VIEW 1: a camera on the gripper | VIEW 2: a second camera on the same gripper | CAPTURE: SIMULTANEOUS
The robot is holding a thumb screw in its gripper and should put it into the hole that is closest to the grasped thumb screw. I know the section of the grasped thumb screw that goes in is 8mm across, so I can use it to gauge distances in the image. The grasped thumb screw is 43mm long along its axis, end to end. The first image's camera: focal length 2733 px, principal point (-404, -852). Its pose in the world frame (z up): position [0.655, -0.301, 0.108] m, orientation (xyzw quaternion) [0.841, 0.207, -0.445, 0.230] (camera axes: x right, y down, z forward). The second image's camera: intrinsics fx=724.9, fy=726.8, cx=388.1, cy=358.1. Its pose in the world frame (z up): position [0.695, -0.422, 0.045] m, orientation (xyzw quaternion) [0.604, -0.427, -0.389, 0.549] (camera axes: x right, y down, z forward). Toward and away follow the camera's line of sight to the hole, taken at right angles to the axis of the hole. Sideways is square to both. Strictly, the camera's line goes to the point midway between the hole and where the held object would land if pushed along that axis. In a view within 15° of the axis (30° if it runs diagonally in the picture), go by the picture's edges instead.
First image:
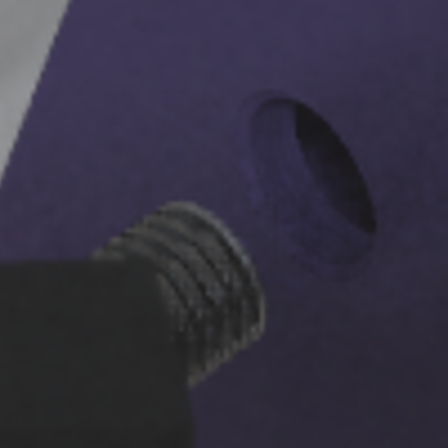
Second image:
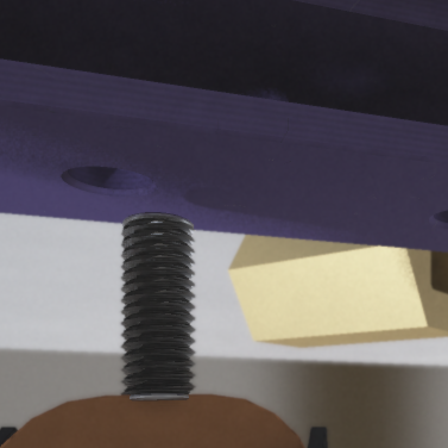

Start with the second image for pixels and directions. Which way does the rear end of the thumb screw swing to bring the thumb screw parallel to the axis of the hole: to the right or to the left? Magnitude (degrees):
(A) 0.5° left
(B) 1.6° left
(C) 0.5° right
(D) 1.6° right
B

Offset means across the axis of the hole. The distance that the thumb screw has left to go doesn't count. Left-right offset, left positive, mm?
-5.2 mm

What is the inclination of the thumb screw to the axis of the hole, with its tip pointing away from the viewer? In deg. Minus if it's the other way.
4.1
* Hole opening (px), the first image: (302, 185)
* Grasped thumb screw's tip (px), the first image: (213, 269)
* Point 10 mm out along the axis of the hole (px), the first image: (159, 263)
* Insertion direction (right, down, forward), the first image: [0.84, -0.20, 0.50]
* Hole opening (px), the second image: (110, 182)
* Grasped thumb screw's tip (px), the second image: (158, 223)
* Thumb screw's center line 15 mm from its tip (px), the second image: (158, 355)
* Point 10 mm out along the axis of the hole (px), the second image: (107, 271)
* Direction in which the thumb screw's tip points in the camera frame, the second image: [-0.05, -0.99, 0.15]
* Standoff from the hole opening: 4.0 mm
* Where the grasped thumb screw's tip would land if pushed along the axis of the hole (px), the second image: (159, 188)
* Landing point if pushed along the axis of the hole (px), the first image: (269, 238)

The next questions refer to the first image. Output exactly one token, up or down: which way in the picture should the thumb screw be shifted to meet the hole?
up
